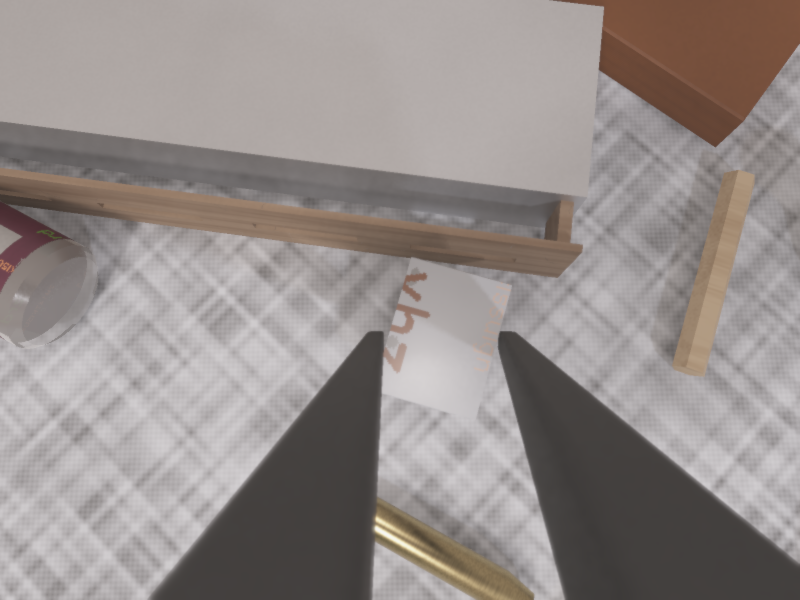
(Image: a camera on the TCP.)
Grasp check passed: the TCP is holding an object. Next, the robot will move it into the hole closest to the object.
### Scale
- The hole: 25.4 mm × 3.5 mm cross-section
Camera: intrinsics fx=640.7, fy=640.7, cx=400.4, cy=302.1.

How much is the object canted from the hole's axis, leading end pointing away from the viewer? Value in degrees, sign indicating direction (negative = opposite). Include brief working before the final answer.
If it were straight, the object would be seen about 75° from end-on
It's seen about 80° from end-on
Its rear end leans 80 - 75 = 5° away from the viewer, so its leading end points toward the viewer
Final answer: -5
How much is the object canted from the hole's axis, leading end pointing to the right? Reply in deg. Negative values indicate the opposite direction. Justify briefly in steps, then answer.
Leading end at (461, 271)
30 mm back along its center line: (426, 397)
If it were straight, that would be at (445, 400)
The difference has a component of 19.5 px to the left
At about 4.47 px/mm, that's 19.5 / 4.47 = 4.4 mm
Its rear end leans asin(4.4 / 30) = 8° that way, so its leading end points to the right
Final answer: 8
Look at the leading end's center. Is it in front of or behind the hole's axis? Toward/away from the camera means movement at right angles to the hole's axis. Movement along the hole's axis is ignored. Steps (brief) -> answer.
Leading end at (461, 271), hole at (462, 253)
Gap along the axis ≈ 5.5 mm
Pushed straight in, it lands at (464, 248)
Its miss has a component of 5.4 px toward the viewer
Scale that way ≈ 1.23 px/mm
Offset = 5.4 / 1.23 = 4.4 mm
Final answer: In front
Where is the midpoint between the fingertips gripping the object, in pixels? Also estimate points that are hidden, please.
(441, 340)
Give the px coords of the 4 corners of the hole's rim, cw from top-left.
(410, 244), (516, 258), (514, 262), (410, 248)
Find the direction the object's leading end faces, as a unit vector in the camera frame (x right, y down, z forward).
[0.28, -0.96, 0.10]
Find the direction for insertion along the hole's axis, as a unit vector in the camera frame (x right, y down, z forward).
[0.14, -0.97, 0.20]
